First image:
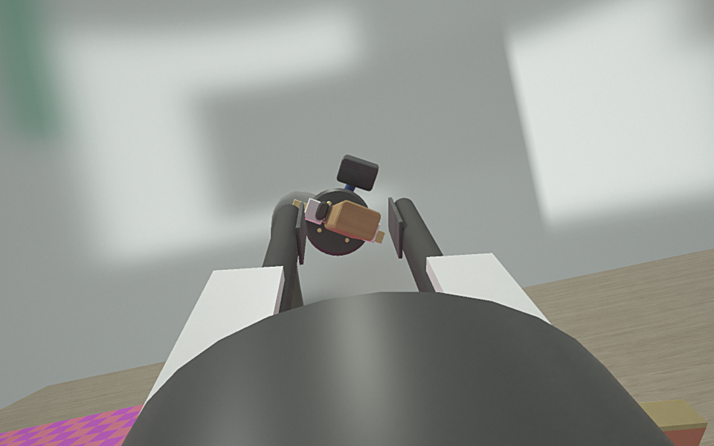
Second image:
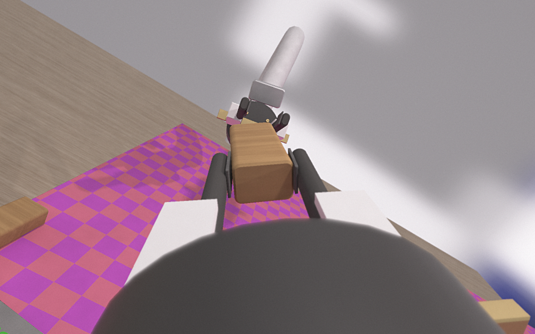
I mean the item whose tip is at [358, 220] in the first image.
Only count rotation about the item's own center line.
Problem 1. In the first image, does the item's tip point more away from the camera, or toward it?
toward
